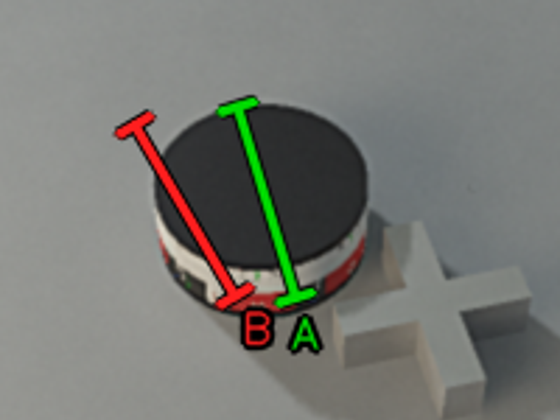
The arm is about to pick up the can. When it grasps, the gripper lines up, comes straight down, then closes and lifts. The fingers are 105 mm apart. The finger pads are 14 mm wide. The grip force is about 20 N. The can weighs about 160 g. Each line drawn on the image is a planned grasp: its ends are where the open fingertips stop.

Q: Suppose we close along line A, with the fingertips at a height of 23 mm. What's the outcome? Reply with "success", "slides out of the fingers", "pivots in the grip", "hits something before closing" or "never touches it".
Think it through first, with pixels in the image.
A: Open fingertips: (237, 106) and (295, 297)
Way in: clear.
The fingers overlap it by 12 mm from their tips.
Width at the pads: 84 mm
Once gripped, the pads press on it head-on.
Weight: about 160 g
Center of mass: (262, 208), 2 mm horizontally from the middle of where it's gripped
The pads can hold that.
Answer: success
